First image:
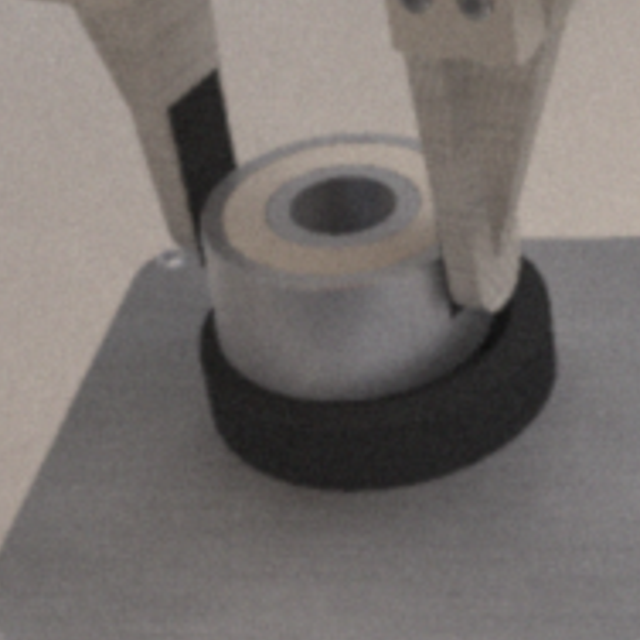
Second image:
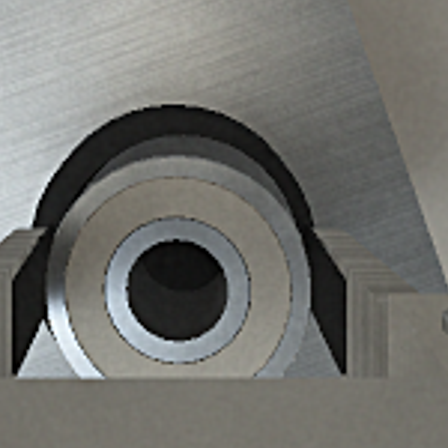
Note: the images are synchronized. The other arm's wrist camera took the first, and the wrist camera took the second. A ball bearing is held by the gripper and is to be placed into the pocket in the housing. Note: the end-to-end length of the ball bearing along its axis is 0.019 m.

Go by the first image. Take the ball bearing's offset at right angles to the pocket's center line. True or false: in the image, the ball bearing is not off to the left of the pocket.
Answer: False
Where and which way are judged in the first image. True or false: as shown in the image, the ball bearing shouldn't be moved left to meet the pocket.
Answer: True
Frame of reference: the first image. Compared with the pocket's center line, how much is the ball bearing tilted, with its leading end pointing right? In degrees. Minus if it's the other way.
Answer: -3
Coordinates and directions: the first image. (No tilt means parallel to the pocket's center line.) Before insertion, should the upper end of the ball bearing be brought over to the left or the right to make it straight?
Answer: left
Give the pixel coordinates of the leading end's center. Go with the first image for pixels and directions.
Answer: [355, 314]
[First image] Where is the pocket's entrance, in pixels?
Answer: [373, 316]
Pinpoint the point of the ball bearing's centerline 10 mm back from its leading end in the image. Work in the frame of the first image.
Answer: [348, 256]
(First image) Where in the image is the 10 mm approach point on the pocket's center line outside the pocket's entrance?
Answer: [363, 258]
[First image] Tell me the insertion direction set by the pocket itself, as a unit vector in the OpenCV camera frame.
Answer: [0.11, 0.84, 0.53]
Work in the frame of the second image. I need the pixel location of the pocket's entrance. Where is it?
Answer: [173, 256]
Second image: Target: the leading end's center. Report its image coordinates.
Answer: [182, 248]
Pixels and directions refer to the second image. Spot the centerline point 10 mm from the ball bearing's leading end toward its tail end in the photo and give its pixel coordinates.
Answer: [180, 269]
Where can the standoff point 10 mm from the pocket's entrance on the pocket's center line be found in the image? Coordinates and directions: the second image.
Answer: [172, 277]
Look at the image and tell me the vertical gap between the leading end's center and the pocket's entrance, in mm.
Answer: 1
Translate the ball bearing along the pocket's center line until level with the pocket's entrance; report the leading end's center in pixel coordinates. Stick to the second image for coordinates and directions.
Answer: [182, 246]
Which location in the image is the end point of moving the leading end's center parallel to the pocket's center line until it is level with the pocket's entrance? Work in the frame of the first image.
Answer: [356, 321]
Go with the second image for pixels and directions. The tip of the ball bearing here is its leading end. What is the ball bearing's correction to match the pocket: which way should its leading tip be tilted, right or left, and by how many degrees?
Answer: Left, 3 degrees
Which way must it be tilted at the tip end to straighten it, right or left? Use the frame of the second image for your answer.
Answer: left
